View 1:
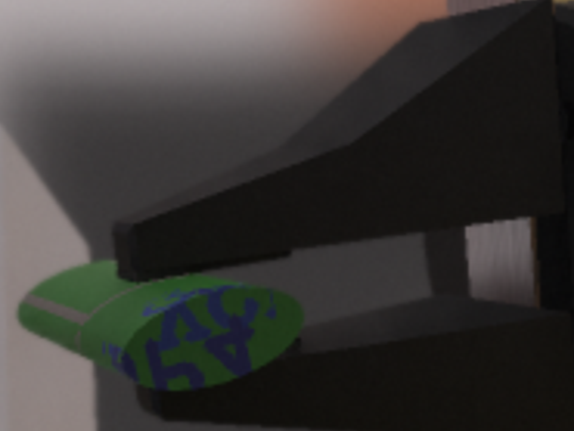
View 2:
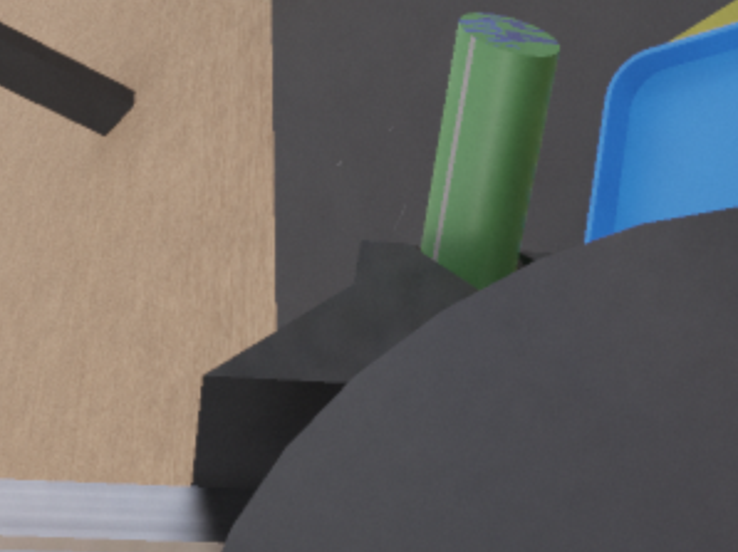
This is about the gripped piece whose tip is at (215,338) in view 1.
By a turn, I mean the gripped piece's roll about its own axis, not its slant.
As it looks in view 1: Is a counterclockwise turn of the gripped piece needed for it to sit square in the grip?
No
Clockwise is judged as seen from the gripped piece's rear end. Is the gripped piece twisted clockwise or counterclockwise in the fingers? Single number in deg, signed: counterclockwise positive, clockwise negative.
-5.8
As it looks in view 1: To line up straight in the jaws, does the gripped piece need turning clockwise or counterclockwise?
Clockwise
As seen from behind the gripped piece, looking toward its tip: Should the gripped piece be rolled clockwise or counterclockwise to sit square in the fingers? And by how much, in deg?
5.8 deg counterclockwise
